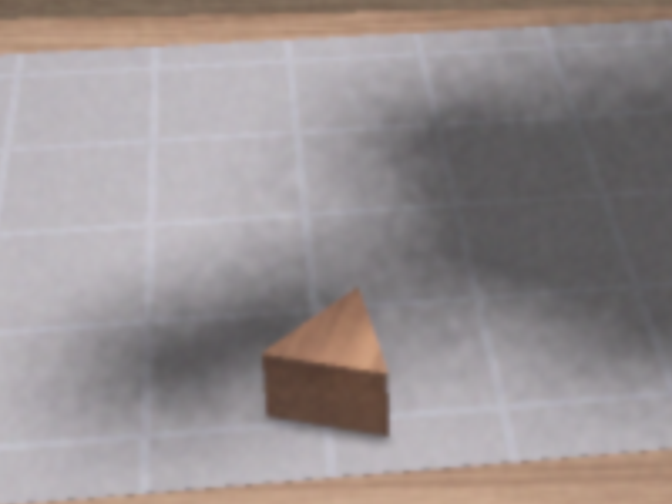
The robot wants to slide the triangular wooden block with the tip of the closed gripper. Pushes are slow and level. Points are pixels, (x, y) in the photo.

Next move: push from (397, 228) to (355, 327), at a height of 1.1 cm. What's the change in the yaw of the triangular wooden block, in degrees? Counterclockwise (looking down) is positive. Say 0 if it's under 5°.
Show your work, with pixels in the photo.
In the photo, it goes mostly down.
The center of mass is at (337, 368).
The push's line passes through the center of mass.
Pushing down, through the center of mass, slides it with almost no turn.
Answer: 0
